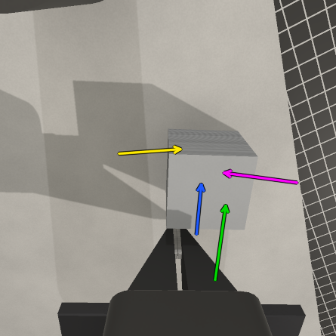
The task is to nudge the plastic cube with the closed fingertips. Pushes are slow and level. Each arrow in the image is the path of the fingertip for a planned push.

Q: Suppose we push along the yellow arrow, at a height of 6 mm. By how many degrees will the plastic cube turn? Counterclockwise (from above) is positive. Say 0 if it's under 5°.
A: -7
